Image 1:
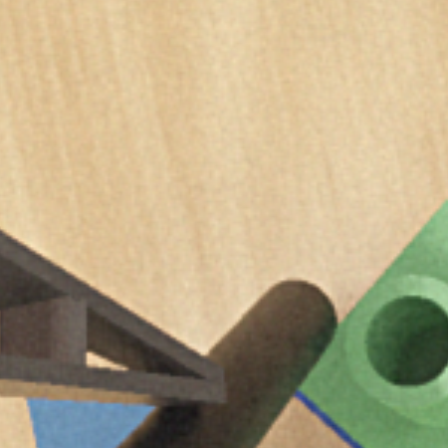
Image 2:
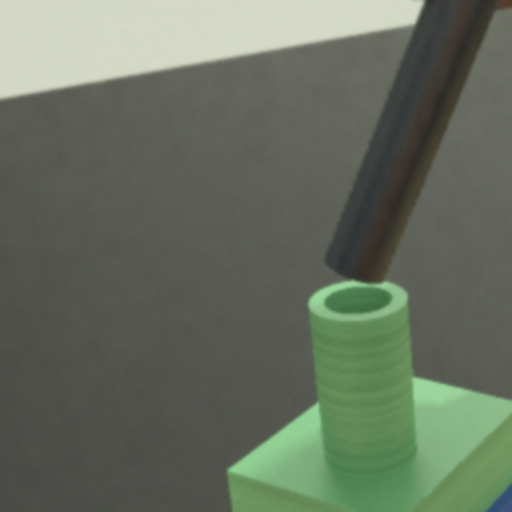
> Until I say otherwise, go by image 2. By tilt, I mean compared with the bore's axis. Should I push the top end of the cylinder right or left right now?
Left
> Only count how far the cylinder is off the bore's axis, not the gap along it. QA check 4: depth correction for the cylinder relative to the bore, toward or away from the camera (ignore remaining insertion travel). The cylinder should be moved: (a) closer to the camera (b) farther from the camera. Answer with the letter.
b
